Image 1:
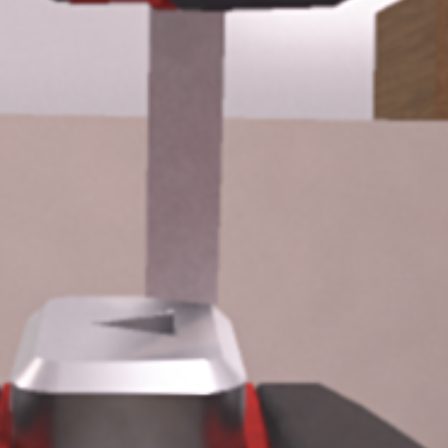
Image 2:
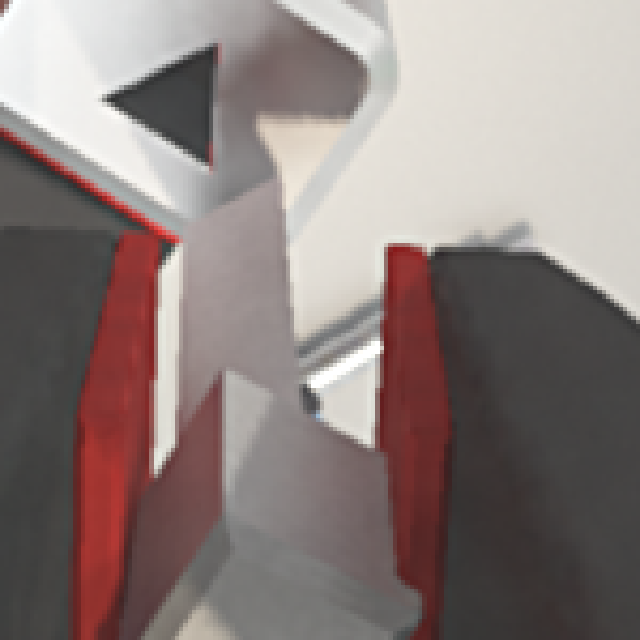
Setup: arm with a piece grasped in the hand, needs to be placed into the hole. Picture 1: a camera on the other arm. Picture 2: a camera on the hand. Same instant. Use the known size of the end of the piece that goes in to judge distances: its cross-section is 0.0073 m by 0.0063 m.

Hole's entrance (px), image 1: (146, 323)
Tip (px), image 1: (190, 297)
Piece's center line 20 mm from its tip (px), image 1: (195, 76)
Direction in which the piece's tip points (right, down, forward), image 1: [-0.01, 0.96, 0.29]
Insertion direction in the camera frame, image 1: [0.00, 0.95, 0.33]
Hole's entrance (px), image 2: (175, 104)
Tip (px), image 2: (248, 227)
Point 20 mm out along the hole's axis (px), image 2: (159, 195)
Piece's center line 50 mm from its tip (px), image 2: (263, 595)
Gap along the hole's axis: 0.3 mm
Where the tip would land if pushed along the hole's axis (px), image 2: (248, 225)
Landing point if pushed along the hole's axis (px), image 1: (190, 300)

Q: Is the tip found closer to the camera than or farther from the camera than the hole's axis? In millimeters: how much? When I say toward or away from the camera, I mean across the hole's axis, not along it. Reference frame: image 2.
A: Farther, 7.6 mm

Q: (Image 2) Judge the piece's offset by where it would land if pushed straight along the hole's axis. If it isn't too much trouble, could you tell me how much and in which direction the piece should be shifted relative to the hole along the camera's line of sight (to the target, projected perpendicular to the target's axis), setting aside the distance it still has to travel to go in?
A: 7.6 mm toward the camera

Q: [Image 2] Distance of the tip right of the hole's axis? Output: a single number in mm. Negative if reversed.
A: 5.5

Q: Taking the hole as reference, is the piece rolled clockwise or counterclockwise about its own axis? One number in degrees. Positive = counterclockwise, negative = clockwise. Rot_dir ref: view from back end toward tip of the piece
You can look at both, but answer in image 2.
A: 3

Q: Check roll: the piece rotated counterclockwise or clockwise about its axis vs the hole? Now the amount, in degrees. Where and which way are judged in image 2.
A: Counterclockwise, 3 deg

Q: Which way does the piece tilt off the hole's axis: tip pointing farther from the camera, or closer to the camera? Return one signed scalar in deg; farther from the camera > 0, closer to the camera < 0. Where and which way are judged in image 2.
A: -1

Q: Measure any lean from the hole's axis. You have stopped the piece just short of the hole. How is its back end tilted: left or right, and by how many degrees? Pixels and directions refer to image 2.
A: Right, 2°

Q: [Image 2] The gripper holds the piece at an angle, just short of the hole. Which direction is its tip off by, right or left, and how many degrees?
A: Left, 2 degrees
